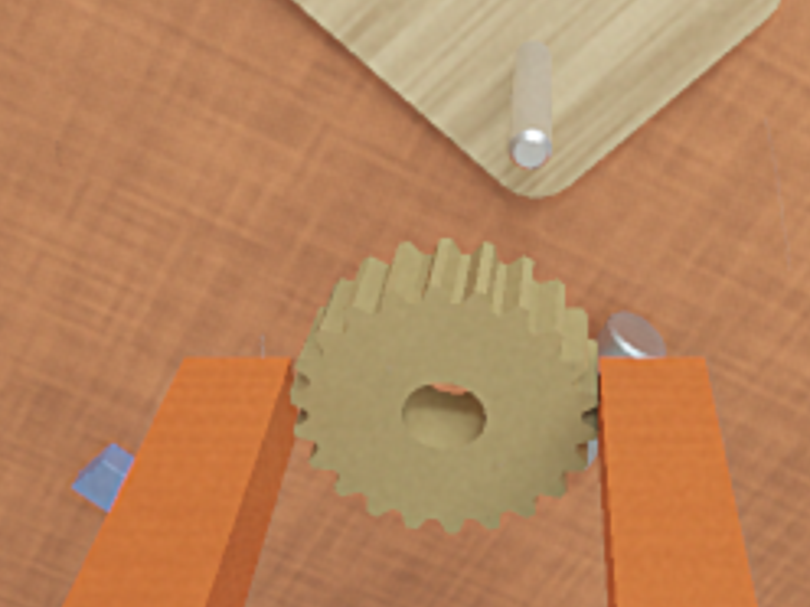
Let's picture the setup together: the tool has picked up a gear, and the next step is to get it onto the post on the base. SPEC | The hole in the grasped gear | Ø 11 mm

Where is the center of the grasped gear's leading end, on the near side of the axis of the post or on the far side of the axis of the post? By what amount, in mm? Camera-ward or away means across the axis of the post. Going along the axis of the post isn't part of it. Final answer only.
1.0 mm to the near side
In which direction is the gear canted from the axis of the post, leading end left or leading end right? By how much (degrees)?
2 degrees right
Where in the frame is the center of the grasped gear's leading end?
(454,361)
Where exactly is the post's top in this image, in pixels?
(529,153)
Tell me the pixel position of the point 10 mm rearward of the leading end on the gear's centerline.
(444,412)
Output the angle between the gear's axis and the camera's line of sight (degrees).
40
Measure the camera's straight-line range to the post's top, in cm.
20.2 cm
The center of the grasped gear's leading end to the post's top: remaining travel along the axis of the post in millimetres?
64.0 mm
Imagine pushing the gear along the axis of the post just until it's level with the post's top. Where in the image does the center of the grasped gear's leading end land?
(482,145)
